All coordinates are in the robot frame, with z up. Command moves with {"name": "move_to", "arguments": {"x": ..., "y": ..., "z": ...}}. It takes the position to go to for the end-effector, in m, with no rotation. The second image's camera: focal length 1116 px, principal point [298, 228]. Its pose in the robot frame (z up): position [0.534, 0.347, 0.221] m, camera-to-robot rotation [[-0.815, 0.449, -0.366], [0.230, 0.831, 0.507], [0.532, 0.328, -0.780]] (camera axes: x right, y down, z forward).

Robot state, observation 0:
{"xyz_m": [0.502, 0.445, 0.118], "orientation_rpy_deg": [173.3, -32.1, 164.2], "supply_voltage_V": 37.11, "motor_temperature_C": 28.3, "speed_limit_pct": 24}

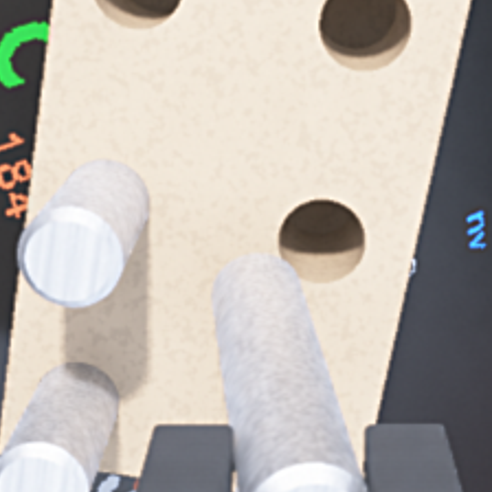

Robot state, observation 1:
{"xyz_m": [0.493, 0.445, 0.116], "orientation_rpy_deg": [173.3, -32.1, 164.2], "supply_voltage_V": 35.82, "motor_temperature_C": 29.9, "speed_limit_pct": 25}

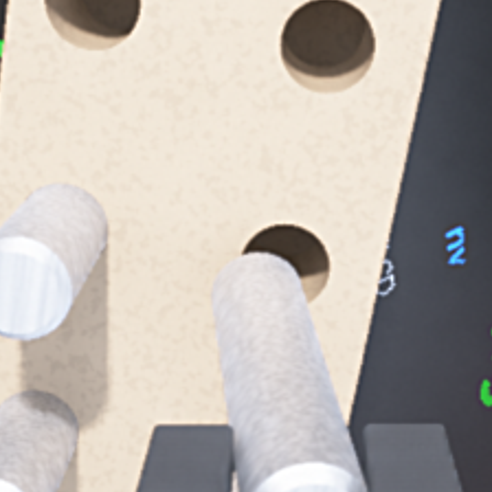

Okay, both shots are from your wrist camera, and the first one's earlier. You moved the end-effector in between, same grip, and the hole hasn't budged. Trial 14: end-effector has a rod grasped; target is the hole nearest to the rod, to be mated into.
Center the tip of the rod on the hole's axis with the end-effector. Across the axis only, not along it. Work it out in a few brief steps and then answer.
Now at [0.493, 0.445, 0.116]
Move by [-0.005, -0.002, 0.002]
x: 0.493 - 0.005 = 0.488
y: 0.445 - 0.002 = 0.443
z: 0.116 + 0.002 = 0.118
Answer: {"name": "move_to", "arguments": {"x": 0.488, "y": 0.443, "z": 0.118}}
